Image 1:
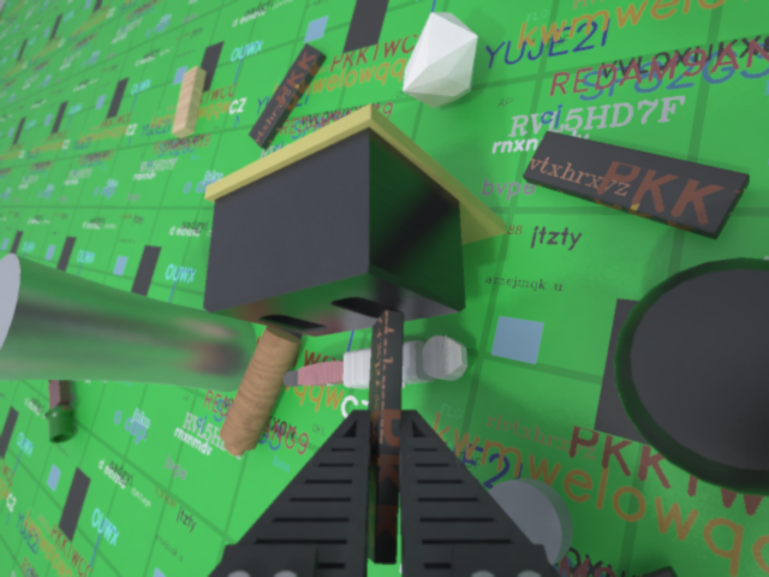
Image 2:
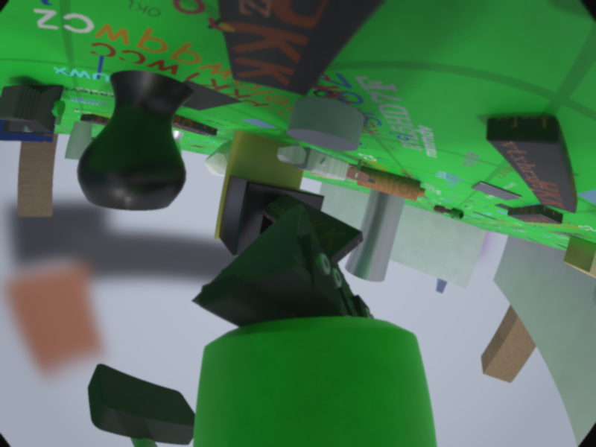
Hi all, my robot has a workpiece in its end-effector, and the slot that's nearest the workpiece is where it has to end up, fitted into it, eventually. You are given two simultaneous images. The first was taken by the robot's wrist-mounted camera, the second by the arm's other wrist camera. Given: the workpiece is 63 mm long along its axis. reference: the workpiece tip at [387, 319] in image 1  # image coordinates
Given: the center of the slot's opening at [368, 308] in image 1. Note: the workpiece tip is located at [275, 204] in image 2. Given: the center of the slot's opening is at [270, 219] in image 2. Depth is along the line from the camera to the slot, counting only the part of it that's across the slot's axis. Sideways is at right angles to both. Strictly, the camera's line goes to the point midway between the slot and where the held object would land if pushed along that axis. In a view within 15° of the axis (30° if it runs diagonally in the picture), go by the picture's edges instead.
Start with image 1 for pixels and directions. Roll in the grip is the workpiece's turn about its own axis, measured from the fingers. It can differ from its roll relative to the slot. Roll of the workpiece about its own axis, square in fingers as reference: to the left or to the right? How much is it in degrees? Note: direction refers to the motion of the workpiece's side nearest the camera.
13° right
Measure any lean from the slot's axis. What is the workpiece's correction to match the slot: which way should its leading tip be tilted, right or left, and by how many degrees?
Left, 3 degrees
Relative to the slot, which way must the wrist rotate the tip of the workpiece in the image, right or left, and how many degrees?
Left, 3 degrees
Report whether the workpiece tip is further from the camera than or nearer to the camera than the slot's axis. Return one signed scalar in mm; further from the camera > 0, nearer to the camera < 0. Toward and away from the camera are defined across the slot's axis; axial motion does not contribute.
+8.5
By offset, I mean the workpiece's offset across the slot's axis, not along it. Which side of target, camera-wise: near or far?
Far.
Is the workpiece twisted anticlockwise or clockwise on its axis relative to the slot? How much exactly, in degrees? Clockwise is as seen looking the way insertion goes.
49° clockwise
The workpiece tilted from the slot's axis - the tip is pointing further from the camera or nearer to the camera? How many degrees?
3° further
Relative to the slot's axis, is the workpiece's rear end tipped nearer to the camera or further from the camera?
Nearer
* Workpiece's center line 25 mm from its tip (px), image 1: [383, 403]
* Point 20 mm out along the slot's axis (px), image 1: [367, 379]
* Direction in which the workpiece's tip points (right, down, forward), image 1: [0.04, -0.94, 0.35]
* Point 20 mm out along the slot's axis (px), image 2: [286, 229]
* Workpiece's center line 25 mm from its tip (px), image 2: [297, 217]
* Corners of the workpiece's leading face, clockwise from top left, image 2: [261, 208], [285, 192], [288, 200], [265, 216]
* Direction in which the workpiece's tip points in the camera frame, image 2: [-0.53, -0.35, 0.77]
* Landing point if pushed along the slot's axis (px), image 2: [274, 203]
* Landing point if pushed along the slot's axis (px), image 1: [387, 315]
